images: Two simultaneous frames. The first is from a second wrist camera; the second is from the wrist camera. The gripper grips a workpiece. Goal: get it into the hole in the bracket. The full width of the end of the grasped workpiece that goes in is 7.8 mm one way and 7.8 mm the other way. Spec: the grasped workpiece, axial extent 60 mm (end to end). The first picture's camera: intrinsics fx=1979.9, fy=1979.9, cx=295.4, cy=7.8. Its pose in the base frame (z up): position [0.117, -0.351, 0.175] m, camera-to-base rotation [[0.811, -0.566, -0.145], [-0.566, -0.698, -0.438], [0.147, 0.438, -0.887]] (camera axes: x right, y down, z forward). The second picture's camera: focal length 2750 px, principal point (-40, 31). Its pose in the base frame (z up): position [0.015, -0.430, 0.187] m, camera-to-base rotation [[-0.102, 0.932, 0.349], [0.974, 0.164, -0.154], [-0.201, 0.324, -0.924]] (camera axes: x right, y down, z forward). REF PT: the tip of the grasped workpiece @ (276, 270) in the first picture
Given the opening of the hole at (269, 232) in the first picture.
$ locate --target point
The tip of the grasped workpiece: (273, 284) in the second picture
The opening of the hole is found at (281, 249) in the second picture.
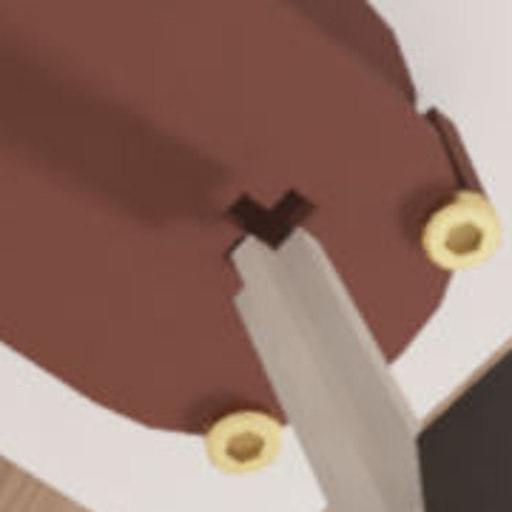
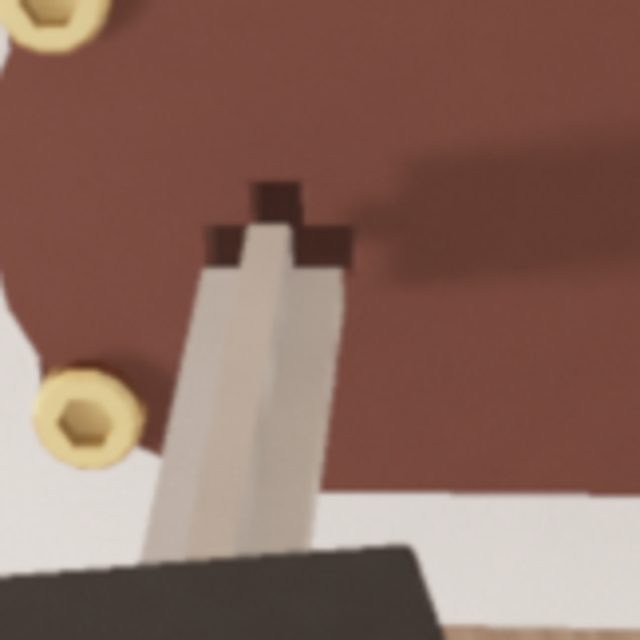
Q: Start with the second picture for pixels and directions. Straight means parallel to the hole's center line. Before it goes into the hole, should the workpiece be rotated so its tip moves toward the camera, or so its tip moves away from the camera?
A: It should be rotated so its tip moves away from the camera.
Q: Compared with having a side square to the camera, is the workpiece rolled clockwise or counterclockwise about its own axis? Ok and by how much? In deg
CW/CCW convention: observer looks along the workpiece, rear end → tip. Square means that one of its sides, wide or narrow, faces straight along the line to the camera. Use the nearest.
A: counterclockwise, 12 degrees
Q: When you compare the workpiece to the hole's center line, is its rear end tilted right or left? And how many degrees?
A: right, 2 degrees
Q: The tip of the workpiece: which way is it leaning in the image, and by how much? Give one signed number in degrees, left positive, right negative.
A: 2°
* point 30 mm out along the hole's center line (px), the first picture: (327, 467)
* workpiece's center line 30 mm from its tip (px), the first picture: (382, 480)
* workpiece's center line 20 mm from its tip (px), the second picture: (236, 495)
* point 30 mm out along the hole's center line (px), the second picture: (223, 495)
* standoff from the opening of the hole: 5 mm
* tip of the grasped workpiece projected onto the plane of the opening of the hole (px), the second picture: (282, 246)
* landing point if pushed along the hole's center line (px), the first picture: (267, 233)
